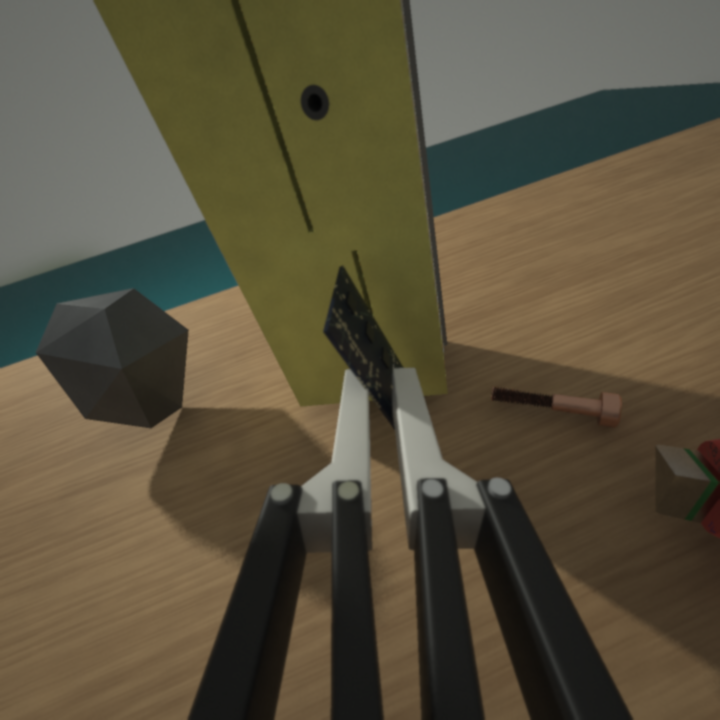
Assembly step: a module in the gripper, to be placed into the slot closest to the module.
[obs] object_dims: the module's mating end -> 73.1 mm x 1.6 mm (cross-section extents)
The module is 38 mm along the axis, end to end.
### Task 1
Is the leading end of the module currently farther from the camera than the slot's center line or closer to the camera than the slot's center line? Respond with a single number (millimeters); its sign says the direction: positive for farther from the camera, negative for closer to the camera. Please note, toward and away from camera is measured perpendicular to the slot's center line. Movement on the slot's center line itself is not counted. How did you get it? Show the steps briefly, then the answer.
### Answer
Leading end at (384, 337), slot at (374, 329)
Gap along the axis ≈ 8.3 mm
Pushed straight in, it lands at (385, 326)
Its miss has a component of 4.2 px closer to the camera
Scale that way ≈ 1.85 px/mm
Offset = 4.2 / 1.85 = 2.3 mm
So: -2.3
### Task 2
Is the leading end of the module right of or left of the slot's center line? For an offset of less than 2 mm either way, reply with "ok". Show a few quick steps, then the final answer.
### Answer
Leading end at (384, 337), slot at (374, 329)
Gap along the axis ≈ 8.3 mm
Pushed straight in, it lands at (385, 326)
Its miss has a component of 10.1 px right
Scale that way ≈ 2.26 px/mm
Offset = 10.1 / 2.26 = 4.5 mm
So: right
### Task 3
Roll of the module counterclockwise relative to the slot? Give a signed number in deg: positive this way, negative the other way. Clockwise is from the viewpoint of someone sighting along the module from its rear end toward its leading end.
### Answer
+13
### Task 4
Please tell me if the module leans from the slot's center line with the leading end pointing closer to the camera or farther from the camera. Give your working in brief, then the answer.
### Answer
Leading end at (384, 337)
30 mm back along its center line: (381, 390)
If it were straight, that would be at (379, 387)
The difference has a component of 2.5 px farther from the camera
At about 1.97 px/mm, that's 2.5 / 1.97 = 1.3 mm
Its rear end leans asin(1.3 / 30) = 2° that way, so its leading end points closer to the camera
So: closer
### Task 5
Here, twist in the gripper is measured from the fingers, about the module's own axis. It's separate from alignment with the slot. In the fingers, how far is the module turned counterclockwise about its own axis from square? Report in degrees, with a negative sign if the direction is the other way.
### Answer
+25
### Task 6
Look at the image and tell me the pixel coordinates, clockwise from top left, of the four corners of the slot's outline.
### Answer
(352, 254), (357, 253), (391, 385), (387, 386)
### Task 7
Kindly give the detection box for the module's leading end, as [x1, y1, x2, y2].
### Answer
[341, 268, 416, 389]
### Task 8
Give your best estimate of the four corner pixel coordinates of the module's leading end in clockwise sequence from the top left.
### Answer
(341, 269), (345, 268), (416, 388), (413, 389)
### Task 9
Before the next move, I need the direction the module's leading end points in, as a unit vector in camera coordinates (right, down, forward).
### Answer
[0.07, -0.68, 0.73]
